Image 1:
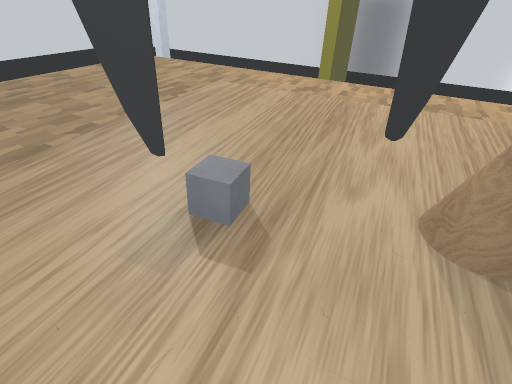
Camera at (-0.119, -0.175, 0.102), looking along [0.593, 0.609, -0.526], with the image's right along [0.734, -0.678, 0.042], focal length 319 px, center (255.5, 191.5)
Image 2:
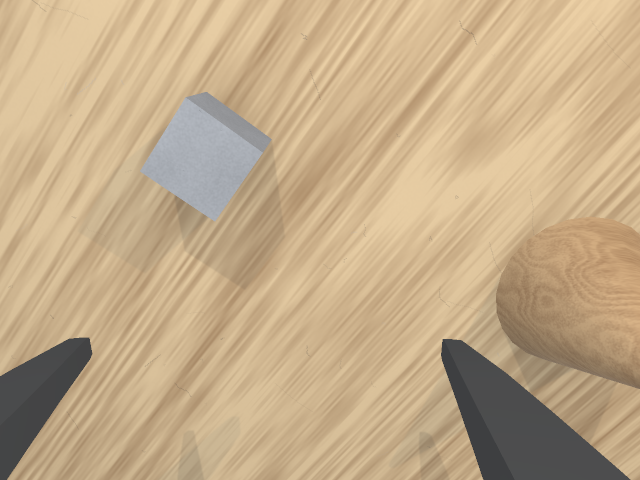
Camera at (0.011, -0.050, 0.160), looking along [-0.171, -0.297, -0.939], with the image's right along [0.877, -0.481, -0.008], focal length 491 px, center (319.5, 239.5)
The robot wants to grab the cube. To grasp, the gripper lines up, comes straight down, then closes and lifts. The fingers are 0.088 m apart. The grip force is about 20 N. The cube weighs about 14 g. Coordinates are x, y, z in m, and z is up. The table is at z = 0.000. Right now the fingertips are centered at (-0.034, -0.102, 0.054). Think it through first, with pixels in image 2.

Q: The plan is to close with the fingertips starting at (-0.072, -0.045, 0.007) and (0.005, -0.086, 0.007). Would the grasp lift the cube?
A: Open fingertips: (85, 179) and (362, 176)
Their height above the table: 0.007 m
Way in: clear.
The fingers overlap it by 0.018 m from their tips.
They meet a corner or a slope.
That's too steep for friction to hold.
Answer: No
